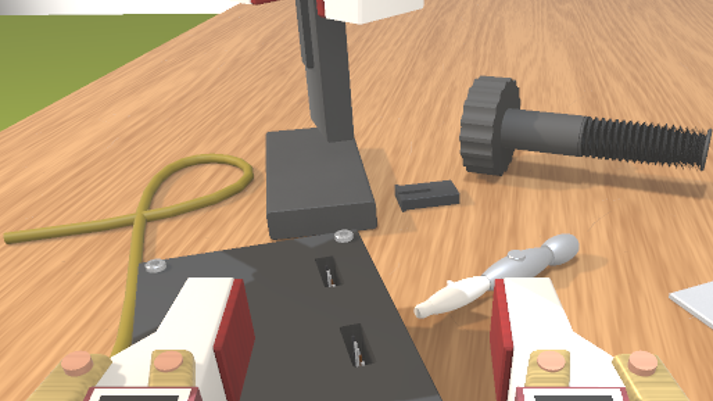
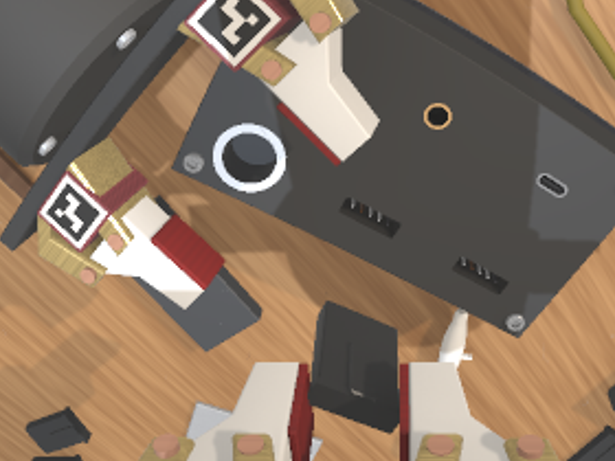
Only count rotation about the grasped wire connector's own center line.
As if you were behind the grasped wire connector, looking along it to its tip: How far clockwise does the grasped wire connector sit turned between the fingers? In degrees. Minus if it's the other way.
29.0
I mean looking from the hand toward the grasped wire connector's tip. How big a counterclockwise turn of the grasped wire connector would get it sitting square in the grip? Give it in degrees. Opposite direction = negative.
29.0
